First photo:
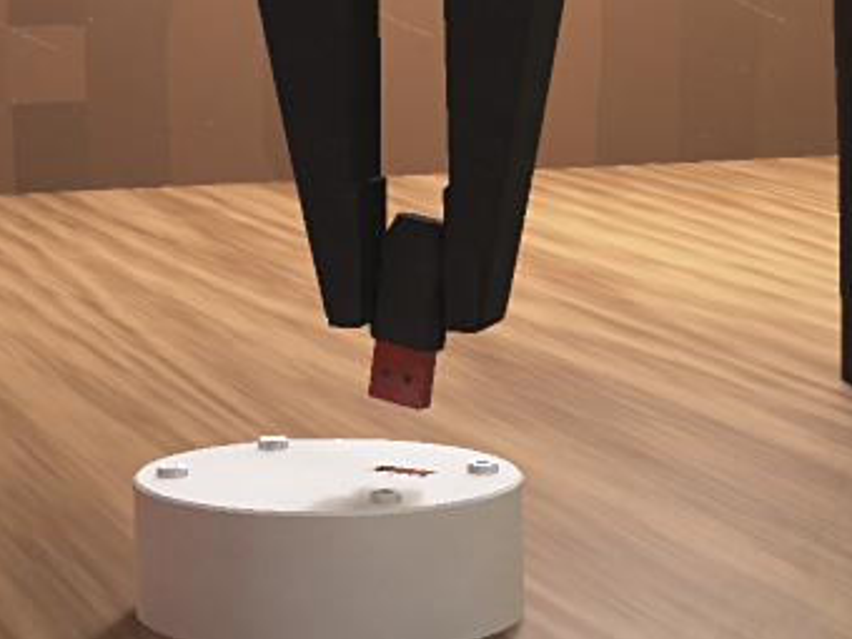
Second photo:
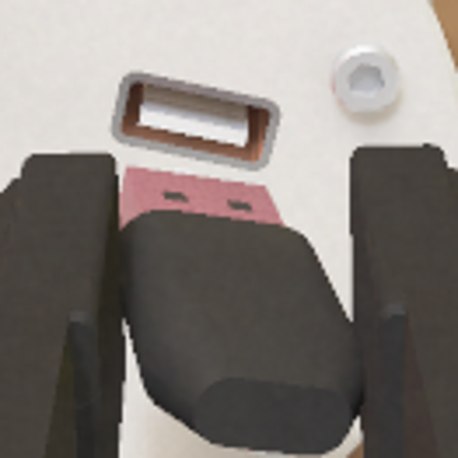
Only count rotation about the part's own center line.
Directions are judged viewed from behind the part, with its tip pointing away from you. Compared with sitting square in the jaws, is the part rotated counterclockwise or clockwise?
Clockwise
